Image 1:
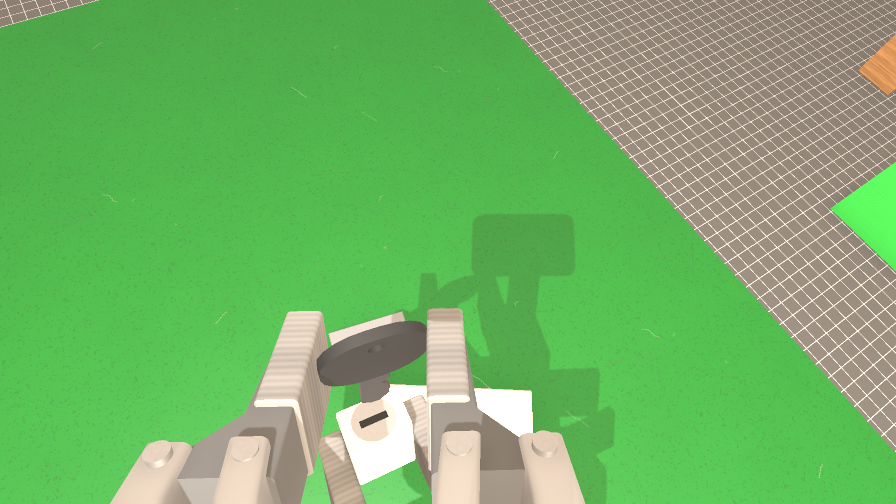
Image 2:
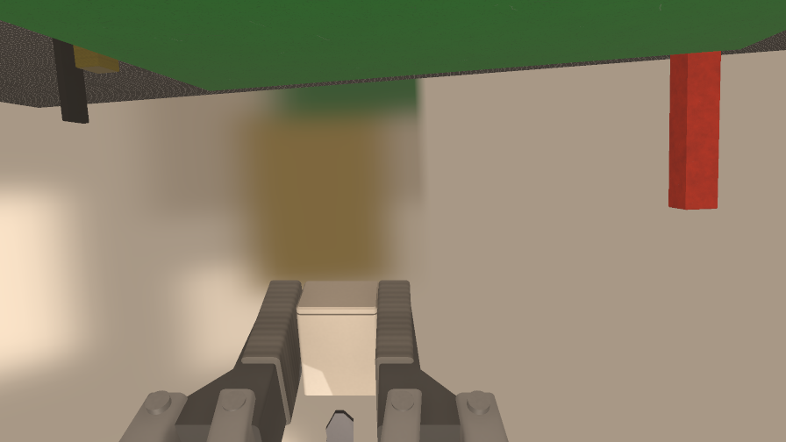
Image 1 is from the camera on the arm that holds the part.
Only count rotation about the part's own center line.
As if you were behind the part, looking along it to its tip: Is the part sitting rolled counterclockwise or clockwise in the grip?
Counterclockwise

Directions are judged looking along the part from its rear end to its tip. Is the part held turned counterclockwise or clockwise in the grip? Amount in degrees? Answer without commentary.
Counterclockwise, 20 deg
